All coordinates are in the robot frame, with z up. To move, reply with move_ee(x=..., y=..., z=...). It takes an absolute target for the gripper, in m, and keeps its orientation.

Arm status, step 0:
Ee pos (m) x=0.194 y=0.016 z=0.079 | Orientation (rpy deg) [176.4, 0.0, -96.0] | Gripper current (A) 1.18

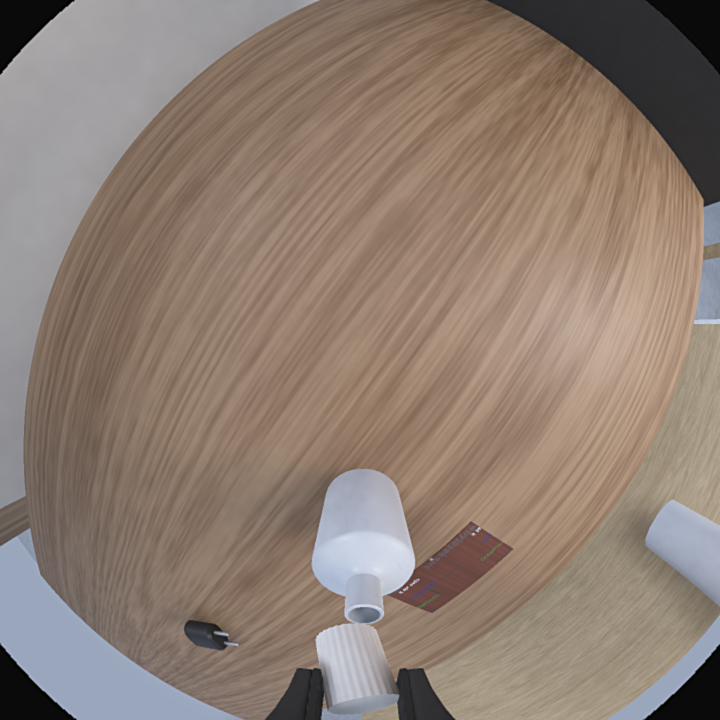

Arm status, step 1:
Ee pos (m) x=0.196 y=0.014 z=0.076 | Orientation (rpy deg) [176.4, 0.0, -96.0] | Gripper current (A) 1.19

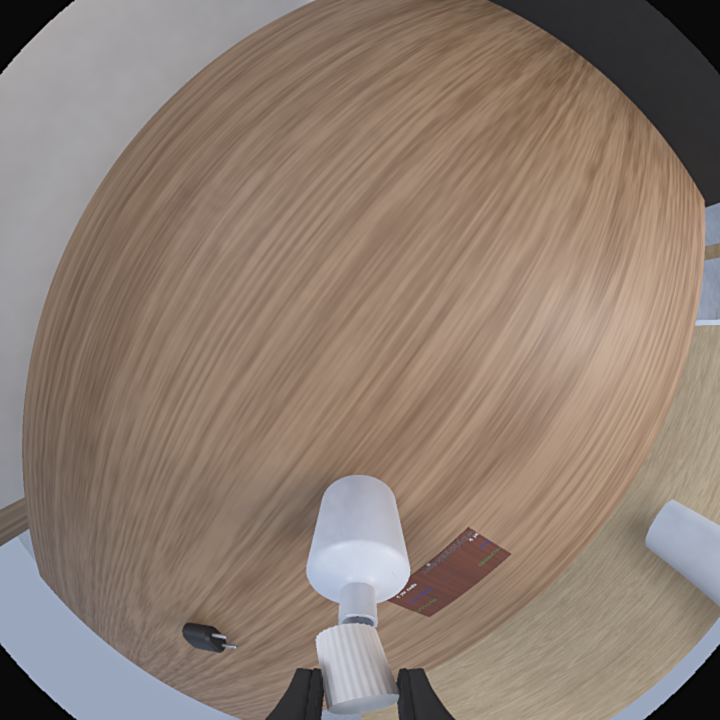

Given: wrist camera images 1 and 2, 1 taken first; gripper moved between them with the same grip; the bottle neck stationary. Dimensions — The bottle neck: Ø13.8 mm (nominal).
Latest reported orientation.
[176.4, 0.0, -96.0]
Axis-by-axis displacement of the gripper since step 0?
x=0.002 y=-0.002 z=-0.003
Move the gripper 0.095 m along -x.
move_ee(x=0.101, y=0.014, z=0.076)
